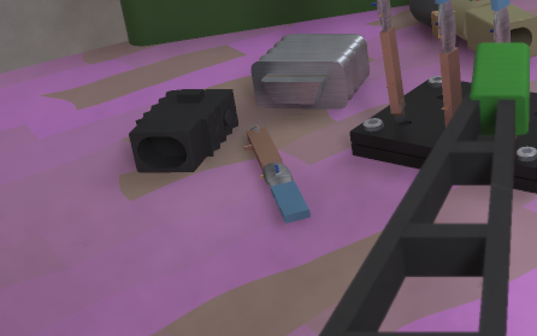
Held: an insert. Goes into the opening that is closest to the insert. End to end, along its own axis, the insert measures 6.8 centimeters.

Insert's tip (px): (400, 122)
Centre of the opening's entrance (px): (405, 122)
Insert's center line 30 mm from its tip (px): (388, 36)
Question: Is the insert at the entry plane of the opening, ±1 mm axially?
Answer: Yes
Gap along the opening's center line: 0.2 mm
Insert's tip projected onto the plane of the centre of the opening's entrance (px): (400, 122)
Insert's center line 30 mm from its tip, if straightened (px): (391, 36)
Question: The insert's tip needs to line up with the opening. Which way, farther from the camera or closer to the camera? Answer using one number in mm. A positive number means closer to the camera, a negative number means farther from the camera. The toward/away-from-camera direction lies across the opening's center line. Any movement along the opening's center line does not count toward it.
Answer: 0.5
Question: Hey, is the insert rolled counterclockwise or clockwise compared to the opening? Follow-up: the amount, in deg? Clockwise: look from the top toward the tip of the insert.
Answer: Hard to tell from this view: somewhere between 11 deg clockwise and 39 deg counterclockwise. A closer look or another angle would help.
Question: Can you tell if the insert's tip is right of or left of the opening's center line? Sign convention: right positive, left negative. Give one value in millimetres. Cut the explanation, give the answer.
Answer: -1.7
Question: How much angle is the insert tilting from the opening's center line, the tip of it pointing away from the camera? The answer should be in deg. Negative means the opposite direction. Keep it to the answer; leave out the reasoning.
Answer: -1
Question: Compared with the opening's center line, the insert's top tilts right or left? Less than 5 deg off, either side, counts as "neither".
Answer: neither
